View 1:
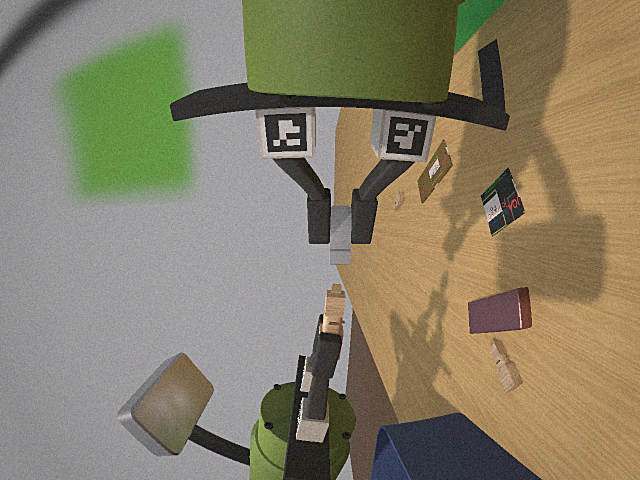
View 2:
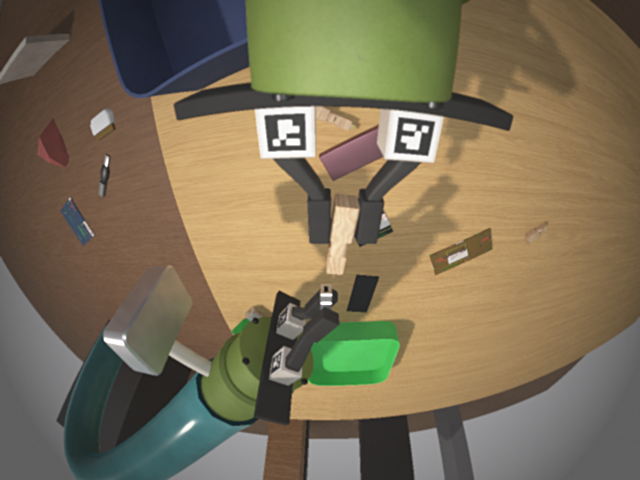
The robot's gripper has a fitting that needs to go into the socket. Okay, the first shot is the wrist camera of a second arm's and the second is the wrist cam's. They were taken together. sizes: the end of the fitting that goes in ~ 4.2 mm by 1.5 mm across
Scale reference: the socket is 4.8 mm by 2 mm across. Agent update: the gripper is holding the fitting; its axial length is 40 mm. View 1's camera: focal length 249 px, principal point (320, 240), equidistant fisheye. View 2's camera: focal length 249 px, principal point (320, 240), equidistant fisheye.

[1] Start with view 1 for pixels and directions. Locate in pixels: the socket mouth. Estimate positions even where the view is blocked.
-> (339, 263)
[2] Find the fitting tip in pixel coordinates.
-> (336, 284)
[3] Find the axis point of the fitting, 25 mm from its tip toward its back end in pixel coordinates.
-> (331, 330)
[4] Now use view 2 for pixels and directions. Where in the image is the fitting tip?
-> (333, 274)
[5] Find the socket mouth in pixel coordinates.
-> (326, 289)
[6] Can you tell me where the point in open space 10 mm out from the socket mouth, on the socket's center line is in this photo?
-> (326, 274)
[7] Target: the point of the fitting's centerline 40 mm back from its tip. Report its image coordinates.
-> (347, 201)
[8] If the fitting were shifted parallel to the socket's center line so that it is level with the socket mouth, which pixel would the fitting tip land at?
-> (332, 290)
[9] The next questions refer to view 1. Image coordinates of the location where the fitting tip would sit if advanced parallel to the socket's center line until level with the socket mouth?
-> (337, 261)
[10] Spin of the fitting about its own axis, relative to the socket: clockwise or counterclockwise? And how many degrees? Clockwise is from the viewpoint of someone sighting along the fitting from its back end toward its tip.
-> Unclear from this view: somewhere between 14 deg clockwise and 16 deg counterclockwise. A closer look or another angle would help.
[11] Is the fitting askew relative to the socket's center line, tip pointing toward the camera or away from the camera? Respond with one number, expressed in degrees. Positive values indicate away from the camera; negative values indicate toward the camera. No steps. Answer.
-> -6
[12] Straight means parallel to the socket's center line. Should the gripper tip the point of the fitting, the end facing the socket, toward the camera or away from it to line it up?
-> Away from it
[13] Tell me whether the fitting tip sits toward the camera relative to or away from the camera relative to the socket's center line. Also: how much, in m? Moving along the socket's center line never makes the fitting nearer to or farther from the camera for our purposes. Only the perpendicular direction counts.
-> away, 0.0031 m
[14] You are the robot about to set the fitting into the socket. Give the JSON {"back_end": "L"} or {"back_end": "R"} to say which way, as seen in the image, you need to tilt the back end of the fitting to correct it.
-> {"back_end": "R"}
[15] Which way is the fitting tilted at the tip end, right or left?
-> Right
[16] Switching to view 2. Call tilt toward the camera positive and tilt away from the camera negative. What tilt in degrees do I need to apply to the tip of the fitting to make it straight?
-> +4°
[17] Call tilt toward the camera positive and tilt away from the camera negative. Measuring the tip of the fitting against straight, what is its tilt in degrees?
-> -4°
